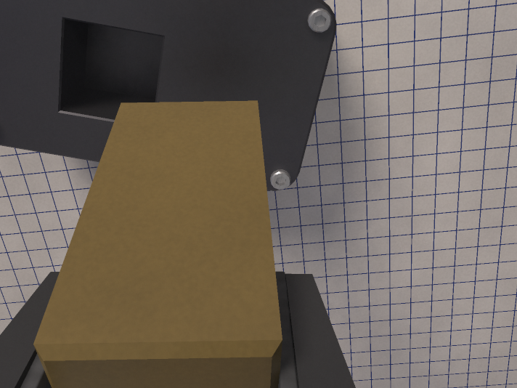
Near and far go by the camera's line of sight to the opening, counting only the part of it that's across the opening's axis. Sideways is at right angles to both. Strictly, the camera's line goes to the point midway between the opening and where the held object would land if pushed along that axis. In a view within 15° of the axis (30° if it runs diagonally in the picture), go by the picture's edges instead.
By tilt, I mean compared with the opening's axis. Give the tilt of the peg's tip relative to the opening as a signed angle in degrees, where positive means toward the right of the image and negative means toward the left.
-8°
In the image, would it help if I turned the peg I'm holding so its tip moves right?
Yes
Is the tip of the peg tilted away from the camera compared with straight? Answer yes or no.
no
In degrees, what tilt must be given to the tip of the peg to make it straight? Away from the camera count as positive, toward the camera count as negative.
+9°
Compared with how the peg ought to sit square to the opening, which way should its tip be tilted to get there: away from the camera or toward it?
Away from the camera
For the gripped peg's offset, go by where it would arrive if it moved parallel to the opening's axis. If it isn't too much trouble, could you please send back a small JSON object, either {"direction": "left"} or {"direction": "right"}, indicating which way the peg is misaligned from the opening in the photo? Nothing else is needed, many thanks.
{"direction": "right"}
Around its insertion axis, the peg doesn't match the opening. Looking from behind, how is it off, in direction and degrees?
Counter-clockwise by 11°
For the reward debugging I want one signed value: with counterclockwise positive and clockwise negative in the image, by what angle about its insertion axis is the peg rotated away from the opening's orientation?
11°
